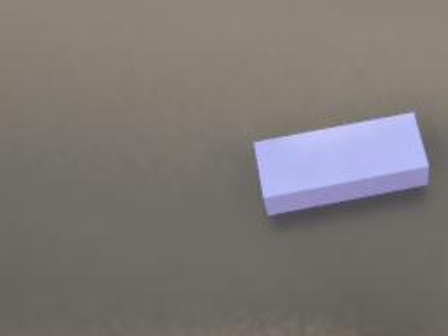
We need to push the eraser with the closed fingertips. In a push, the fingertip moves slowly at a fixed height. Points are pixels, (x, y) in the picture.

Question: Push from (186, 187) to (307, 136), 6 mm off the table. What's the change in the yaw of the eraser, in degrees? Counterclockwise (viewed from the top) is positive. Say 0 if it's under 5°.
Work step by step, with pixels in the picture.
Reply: In the picture, it goes mostly right.
The center of mass is at (341, 163).
The push's line passes above the center of mass.
Pushing right, above the center of mass, turns it clockwise.
Answer: -26
